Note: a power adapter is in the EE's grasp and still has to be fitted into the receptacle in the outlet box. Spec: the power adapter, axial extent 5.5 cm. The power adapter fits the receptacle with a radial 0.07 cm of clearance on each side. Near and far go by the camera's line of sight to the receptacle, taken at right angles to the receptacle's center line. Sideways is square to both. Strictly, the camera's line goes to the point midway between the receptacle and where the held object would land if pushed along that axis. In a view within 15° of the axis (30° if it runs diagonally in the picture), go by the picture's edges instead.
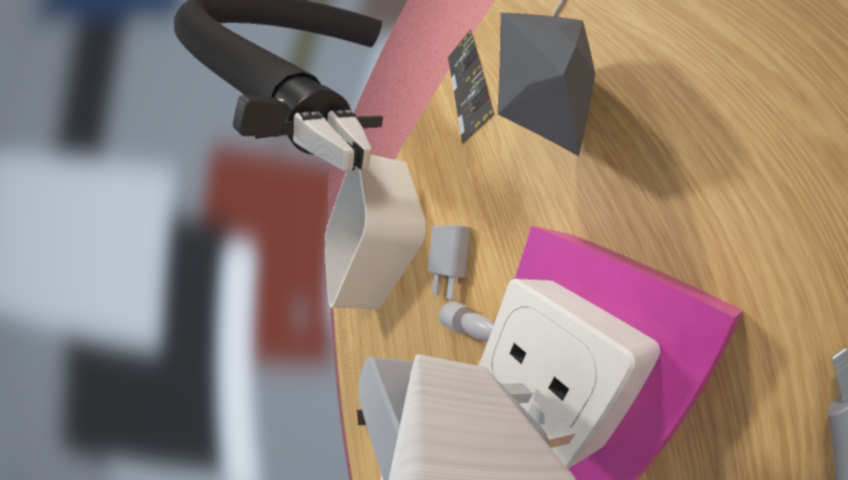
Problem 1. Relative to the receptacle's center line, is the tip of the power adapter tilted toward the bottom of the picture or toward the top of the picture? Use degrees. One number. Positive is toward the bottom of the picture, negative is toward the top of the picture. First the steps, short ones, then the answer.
Tip at [545, 411]
50 mm back along its center line: [395, 418]
If it were straight, that would be at [399, 450]
The difference has a component of 31.7 px toward the top of the picture
At about 4.08 px/mm, that's 31.7 / 4.08 = 7.8 mm
Its tail end leans asin(7.8 / 50) = 9° that way, so its tip points toward the bottom of the picture
Final answer: 9
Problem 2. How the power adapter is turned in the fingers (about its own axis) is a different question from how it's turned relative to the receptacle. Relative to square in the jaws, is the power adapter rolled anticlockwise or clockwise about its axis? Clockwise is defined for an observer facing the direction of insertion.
Anticlockwise
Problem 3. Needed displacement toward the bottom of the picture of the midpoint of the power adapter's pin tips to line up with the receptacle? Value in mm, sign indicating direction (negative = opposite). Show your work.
Tip at [545, 411], receptacle at [537, 370]
Gap along the axis ≈ 5.7 mm
Pushed straight in, it lands at [556, 407]
Its miss has a component of 41.3 px toward the bottom of the picture
Scale that way ≈ 2.86 px/mm
Offset = 41.3 / 2.86 = 14.4 mm
Final answer: -14.4
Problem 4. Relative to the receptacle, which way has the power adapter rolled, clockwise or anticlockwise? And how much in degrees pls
Anticlockwise, 4°
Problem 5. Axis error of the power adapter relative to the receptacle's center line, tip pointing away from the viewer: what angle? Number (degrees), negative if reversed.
-1
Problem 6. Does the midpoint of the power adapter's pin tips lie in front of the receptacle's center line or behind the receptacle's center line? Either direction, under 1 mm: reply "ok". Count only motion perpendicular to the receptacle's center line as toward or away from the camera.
In front
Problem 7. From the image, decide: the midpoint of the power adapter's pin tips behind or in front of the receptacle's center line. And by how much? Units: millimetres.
In front, 4.5 mm
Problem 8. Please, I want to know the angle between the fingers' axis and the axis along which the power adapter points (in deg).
71°
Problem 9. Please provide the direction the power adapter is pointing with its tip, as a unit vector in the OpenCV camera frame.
[0.90, 0.23, 0.37]
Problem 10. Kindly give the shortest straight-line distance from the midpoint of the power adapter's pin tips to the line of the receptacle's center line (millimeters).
15.1 mm
